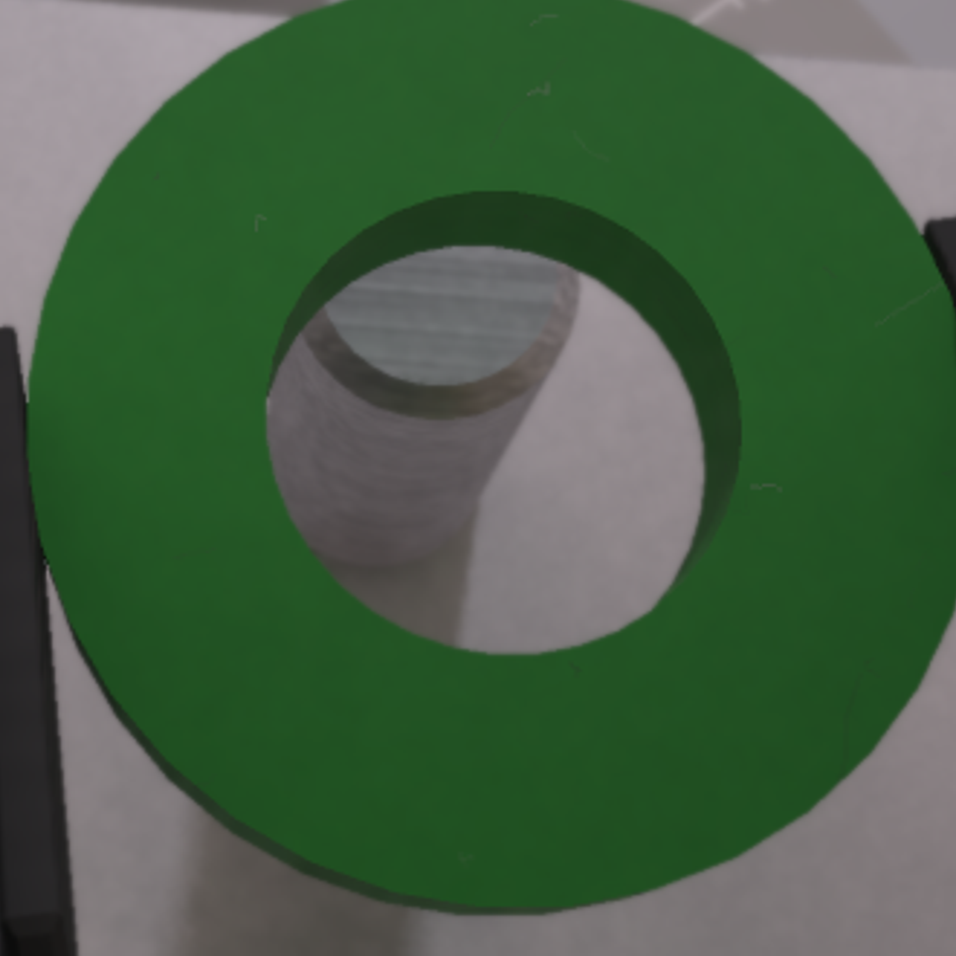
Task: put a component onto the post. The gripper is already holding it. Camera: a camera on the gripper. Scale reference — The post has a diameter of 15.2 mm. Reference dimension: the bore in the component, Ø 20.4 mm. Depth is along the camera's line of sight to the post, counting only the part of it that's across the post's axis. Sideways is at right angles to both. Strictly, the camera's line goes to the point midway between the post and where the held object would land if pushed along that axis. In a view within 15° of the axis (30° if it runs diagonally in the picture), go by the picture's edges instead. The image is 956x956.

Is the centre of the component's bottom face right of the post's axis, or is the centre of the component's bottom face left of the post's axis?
Right
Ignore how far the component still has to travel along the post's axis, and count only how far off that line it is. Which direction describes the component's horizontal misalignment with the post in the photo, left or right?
Right
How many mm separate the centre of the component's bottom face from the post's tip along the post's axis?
10.1 mm
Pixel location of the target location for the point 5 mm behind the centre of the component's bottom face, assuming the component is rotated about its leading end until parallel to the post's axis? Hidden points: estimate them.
(495, 431)
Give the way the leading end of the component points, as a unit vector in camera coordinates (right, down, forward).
[-0.02, 0.30, 0.95]
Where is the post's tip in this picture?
(437, 269)
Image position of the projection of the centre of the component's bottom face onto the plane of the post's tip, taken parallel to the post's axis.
(457, 503)
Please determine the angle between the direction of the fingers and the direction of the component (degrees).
60
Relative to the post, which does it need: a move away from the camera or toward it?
away
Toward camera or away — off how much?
10.9 mm toward the camera.
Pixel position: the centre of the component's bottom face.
(482, 457)
